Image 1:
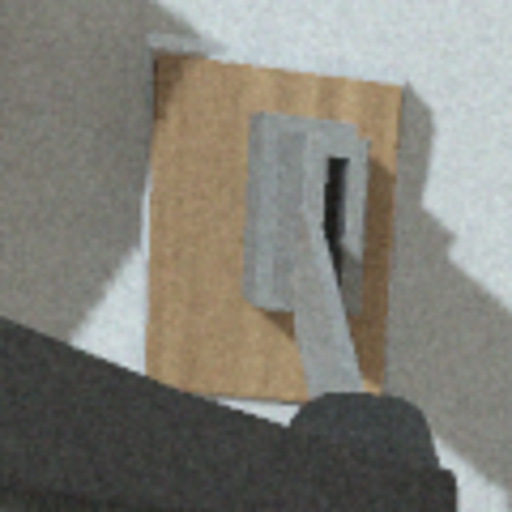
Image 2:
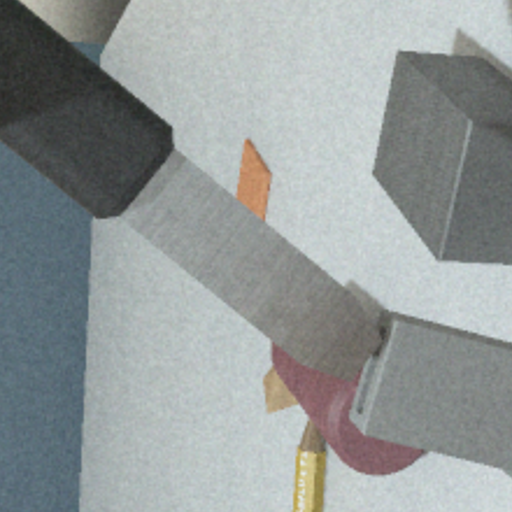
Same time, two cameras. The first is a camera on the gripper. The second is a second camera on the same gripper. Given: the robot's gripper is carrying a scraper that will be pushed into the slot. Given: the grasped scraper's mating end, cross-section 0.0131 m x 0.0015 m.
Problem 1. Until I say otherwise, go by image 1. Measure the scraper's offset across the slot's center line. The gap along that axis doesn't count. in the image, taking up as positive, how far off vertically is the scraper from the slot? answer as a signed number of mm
-2 mm
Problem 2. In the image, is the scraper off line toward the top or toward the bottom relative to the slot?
Toward the bottom
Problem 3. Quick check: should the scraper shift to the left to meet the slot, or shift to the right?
It should shift to the right.
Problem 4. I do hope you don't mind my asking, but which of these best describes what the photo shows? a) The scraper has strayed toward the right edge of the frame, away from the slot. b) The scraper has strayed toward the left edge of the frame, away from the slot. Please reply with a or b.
b
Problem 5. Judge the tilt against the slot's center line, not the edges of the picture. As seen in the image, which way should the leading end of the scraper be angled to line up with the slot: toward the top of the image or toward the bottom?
bottom
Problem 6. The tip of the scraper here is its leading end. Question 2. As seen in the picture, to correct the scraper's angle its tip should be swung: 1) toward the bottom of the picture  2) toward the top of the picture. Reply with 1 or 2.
1
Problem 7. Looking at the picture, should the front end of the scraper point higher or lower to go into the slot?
lower
